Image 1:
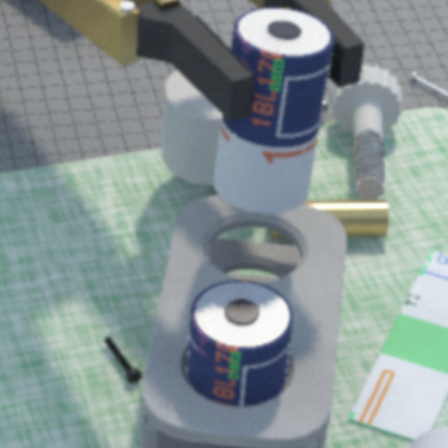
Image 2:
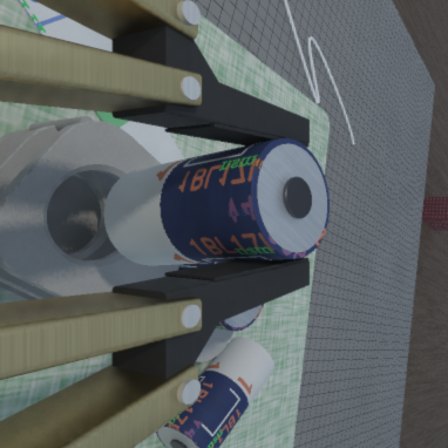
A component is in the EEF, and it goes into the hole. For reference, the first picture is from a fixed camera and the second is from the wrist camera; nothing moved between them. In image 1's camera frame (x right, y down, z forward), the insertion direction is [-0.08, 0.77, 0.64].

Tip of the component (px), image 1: (261, 187)
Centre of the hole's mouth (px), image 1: (255, 246)
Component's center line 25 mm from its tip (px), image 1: (270, 125)
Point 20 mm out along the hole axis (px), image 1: (259, 202)
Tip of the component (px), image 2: (153, 216)
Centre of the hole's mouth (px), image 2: (101, 215)
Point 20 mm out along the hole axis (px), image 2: (138, 216)
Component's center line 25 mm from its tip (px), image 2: (204, 209)
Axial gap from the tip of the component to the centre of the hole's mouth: 27.3 mm
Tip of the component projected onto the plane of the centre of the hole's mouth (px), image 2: (101, 215)
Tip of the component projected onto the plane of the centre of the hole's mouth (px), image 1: (255, 246)
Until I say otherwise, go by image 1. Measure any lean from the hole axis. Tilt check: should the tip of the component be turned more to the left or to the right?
right
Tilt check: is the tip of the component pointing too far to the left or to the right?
left
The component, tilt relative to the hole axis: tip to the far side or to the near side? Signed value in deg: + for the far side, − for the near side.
-6
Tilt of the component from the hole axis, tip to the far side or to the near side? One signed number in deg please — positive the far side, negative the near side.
-6
